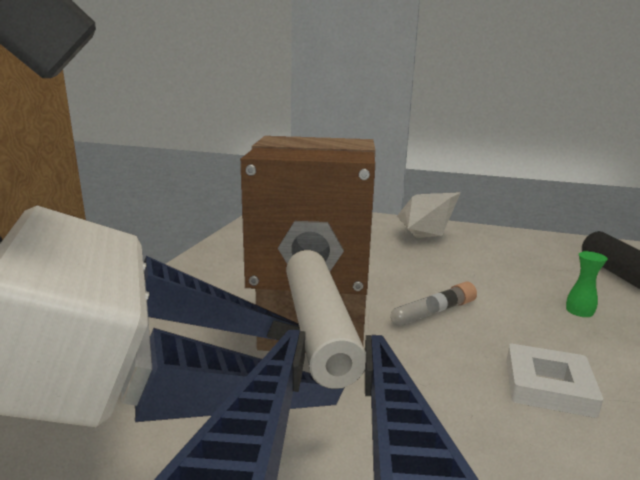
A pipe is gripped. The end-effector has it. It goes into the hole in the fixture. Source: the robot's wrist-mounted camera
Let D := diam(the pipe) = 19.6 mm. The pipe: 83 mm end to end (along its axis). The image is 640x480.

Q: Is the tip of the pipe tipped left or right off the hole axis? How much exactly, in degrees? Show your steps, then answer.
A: Tip at x=306, y=269
50 mm back along its center line: x=322, y=317
If it were straight, that would be at x=293, y=319
The difference has a component of 27.7 px right
At about 2.52 px/mm, that's 27.7 / 2.52 = 11.0 mm
Its tail end leans asin(11.0 / 50) = 13° that way, so its tip points left
So: left, 13°

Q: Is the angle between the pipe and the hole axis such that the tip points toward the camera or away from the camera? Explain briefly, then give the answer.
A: Tip at x=306, y=269
50 mm back along its center line: x=322, y=317
If it were straight, that would be at x=293, y=319
The difference has a component of 7.2 px toward the camera
At about 2.22 px/mm, that's 7.2 / 2.22 = 3.2 mm
Its tail end leans asin(3.2 / 50) = 4° that way, so its tip points away from the camera
So: away

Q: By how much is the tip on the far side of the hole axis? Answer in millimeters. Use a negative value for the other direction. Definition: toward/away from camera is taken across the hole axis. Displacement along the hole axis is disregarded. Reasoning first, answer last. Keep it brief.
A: Tip at x=306, y=269, hole at x=310, y=249
Gap along the axis ≈ 20.7 mm
Pushed straight in, it lands at x=310, y=253
Its miss has a component of 3.5 px away from the camera
Scale that way ≈ 1.74 px/mm
Offset = 3.5 / 1.74 = 2.0 mm
So: 2.0
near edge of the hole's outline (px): x=314, y=232
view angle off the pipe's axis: 24°
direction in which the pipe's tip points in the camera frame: [-0.16, -0.33, 0.93]
